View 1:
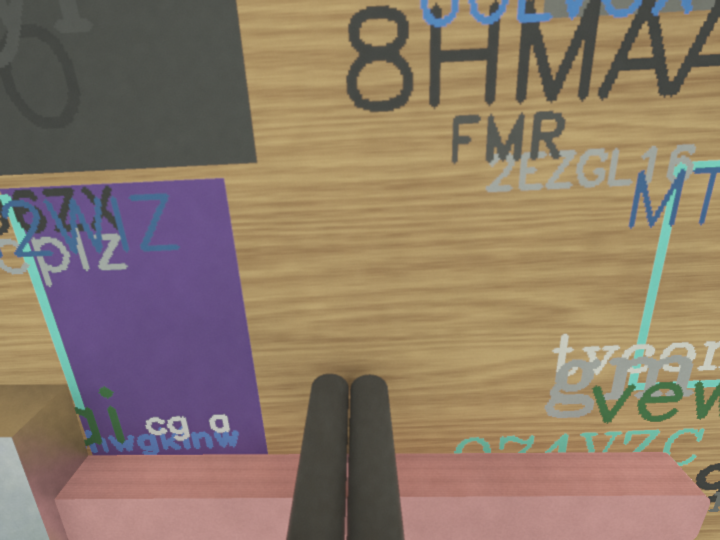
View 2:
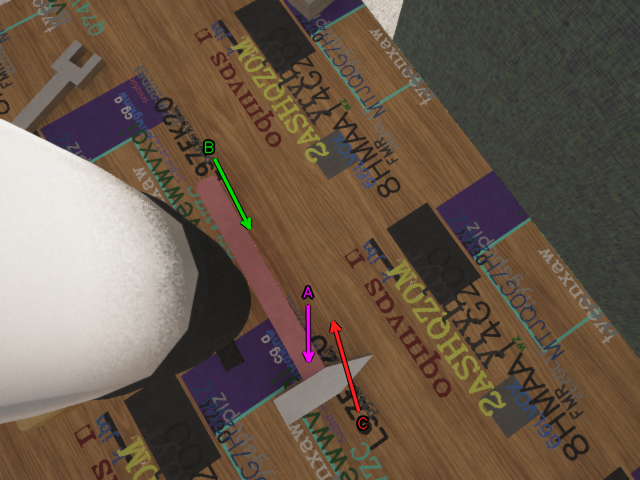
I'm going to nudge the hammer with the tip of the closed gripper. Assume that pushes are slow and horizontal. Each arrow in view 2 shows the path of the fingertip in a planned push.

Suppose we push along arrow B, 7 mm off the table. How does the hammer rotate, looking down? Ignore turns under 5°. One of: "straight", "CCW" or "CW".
straight
